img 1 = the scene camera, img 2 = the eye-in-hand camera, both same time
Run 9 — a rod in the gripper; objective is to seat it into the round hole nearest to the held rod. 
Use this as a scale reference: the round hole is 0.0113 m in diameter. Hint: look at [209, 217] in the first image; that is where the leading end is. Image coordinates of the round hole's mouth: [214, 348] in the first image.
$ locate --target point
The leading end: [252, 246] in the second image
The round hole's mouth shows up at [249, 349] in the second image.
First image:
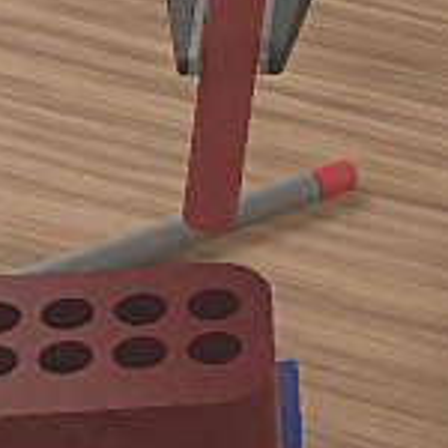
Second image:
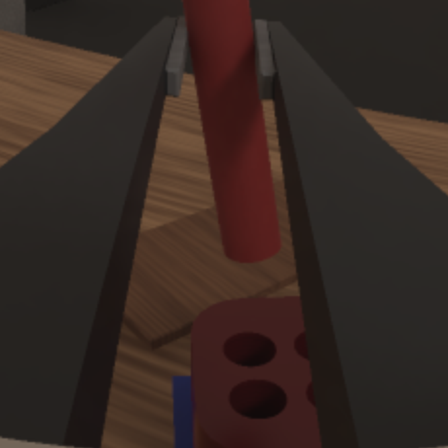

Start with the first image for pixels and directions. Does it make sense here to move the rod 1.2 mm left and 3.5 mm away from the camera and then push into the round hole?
Not yet. That move goes the wrong way. Swing the rod's top 10 deg left and 3 deg away from the camera, pivoting on its leading end. Shift the rod 1.2 mm left and 3.5 mm towards the camera. Then guide it straight in.
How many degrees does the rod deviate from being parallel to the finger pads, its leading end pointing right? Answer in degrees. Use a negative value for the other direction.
-10
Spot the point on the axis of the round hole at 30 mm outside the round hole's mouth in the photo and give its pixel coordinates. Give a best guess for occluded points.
[204, 225]
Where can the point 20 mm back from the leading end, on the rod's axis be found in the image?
[219, 135]
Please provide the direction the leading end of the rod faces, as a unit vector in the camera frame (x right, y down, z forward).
[-0.12, 0.80, 0.59]
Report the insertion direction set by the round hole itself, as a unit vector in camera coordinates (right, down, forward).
[0.05, 0.83, 0.56]
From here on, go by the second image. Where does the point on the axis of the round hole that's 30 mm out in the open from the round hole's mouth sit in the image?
[255, 234]
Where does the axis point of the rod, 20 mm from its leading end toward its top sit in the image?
[237, 151]
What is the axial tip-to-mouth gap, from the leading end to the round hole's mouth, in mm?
29.6
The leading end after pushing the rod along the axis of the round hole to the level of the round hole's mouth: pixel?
[246, 360]
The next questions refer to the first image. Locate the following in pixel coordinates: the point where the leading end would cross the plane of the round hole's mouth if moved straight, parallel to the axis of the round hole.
[219, 337]
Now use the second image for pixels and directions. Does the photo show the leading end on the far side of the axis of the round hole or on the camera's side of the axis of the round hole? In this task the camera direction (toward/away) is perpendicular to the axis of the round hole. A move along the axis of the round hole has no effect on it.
Camera's side
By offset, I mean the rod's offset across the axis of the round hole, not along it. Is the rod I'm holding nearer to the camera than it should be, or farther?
It's nearer than it should be.
